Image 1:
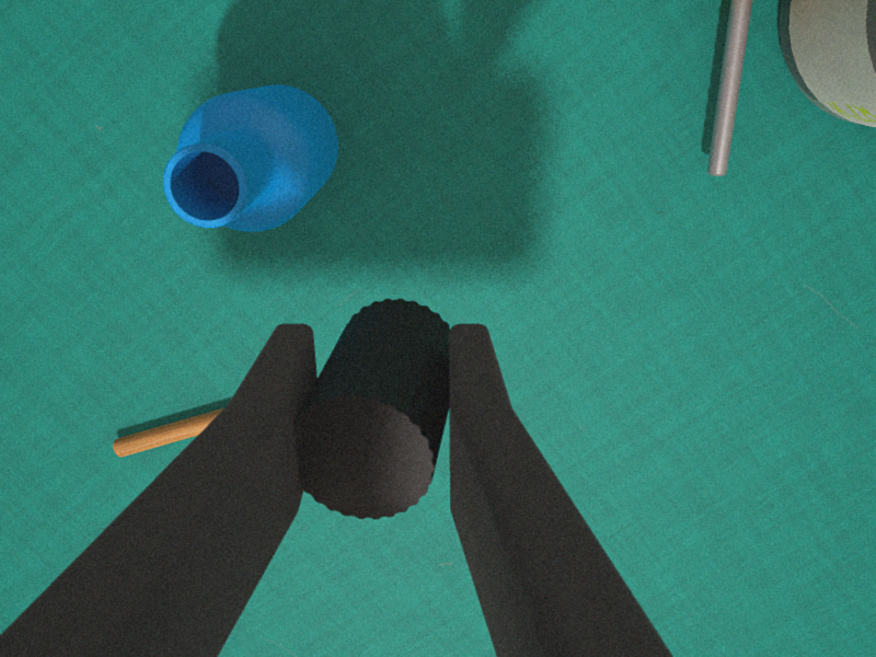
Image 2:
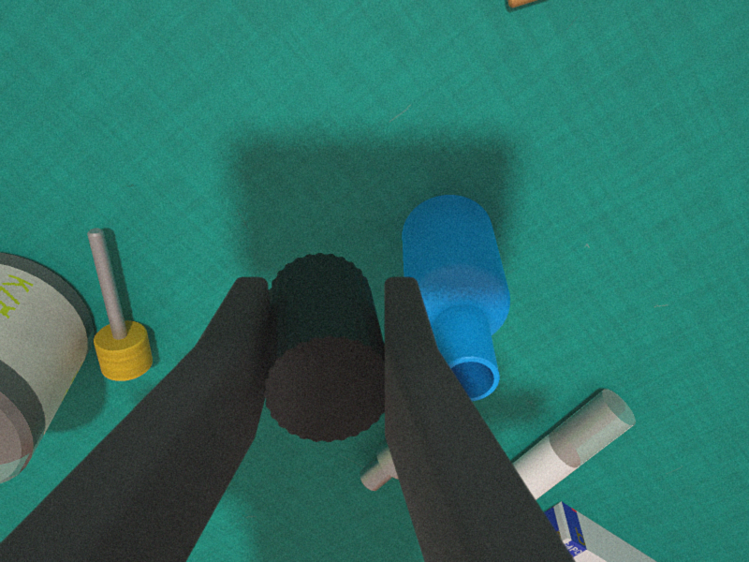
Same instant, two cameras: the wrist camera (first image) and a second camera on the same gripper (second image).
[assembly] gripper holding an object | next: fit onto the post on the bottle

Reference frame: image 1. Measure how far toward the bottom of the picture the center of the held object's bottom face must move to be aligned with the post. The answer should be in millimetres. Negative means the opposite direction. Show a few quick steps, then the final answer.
Leading end at (400, 353), post at (204, 186)
Gap along the axis ≈ 5.5 mm
Pushed straight on, it lands at (401, 340)
Its miss has a component of 154.5 px toward the bottom of the picture
Scale that way ≈ 6.27 px/mm
Offset = 154.5 / 6.27 = 24.6 mm
Answer: -24.6
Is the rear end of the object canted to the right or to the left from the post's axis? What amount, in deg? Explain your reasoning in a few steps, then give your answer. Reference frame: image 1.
Leading end at (400, 353)
20 mm back along its center line: (372, 425)
If it were straight, that would be at (391, 407)
The difference has a component of 19.6 px to the left
At about 7.63 px/mm, that's 19.6 / 7.63 = 2.6 mm
Its rear end leans asin(2.6 / 20) = 7° that way, so its leading end points to the right
Answer: left, 7 deg
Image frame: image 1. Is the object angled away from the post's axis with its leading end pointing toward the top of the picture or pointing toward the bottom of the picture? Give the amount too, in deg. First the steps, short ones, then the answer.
Leading end at (400, 353)
20 mm back along its center line: (372, 425)
If it were straight, that would be at (391, 407)
The difference has a component of 18.8 px toward the bottom of the picture
At about 6.93 px/mm, that's 18.8 / 6.93 = 2.7 mm
Its rear end leans asin(2.7 / 20) = 8° that way, so its leading end points toward the top of the picture
Answer: up, 8 deg
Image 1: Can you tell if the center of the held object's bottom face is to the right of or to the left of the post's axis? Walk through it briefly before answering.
Leading end at (400, 353), post at (204, 186)
Gap along the axis ≈ 5.5 mm
Pushed straight on, it lands at (401, 340)
Its miss has a component of 187.7 px to the right
Scale that way ≈ 6.44 px/mm
Offset = 187.7 / 6.44 = 29.1 mm
Answer: right
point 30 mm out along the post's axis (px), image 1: (129, 227)
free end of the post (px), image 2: (469, 380)
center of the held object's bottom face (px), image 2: (320, 300)
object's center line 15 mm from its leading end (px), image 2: (324, 344)
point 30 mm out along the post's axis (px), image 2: (487, 501)
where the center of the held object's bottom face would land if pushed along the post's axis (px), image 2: (322, 282)
